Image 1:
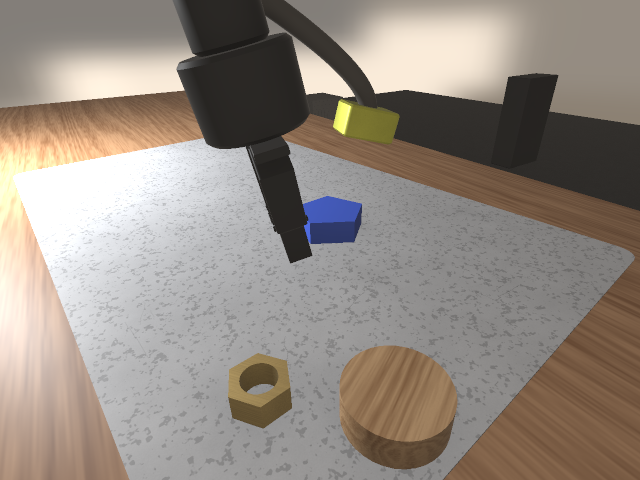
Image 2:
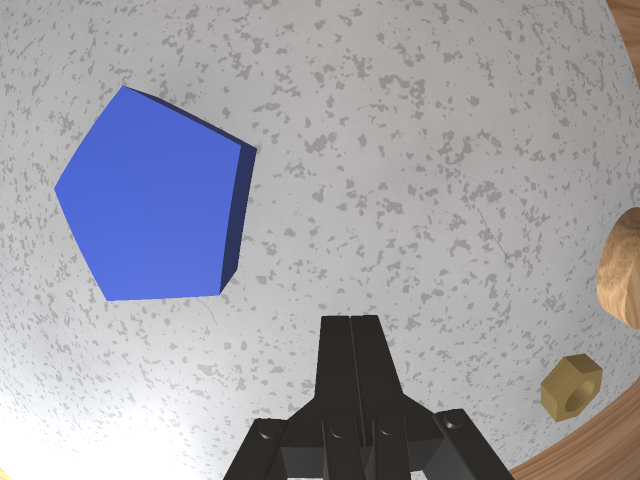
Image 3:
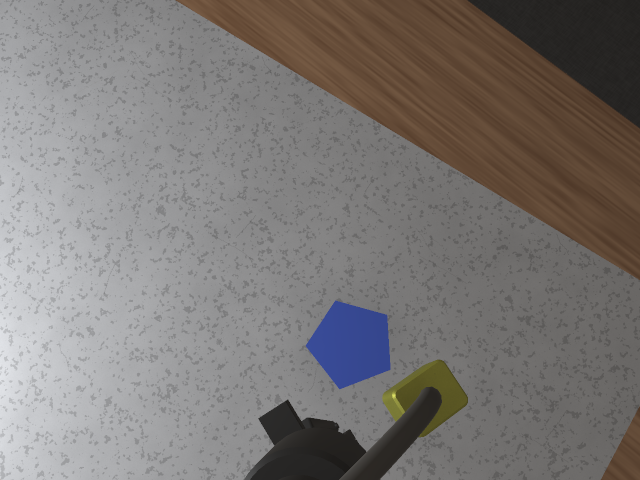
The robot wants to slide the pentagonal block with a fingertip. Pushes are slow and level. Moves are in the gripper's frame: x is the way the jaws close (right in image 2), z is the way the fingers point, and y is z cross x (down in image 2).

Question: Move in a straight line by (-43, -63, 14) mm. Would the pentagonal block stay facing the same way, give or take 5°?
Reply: No
